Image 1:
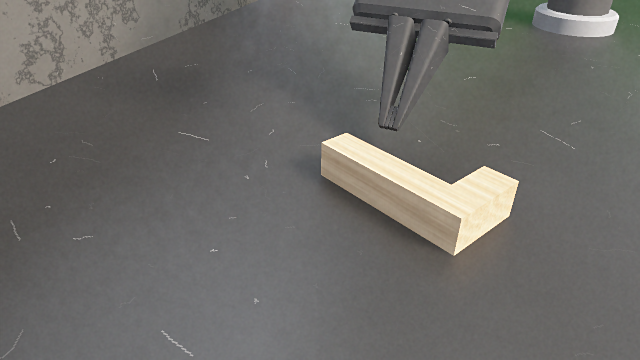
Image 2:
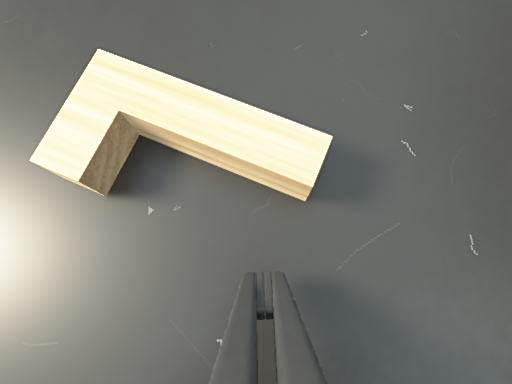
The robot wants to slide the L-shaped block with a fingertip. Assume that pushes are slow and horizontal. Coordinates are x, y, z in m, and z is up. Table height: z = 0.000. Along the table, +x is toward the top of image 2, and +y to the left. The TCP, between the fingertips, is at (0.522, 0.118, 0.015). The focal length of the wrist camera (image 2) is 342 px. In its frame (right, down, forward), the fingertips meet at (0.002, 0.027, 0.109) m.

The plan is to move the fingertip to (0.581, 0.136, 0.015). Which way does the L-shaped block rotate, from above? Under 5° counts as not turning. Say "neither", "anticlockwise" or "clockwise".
anticlockwise

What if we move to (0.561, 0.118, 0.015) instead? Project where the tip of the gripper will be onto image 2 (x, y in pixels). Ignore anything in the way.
(263, 160)
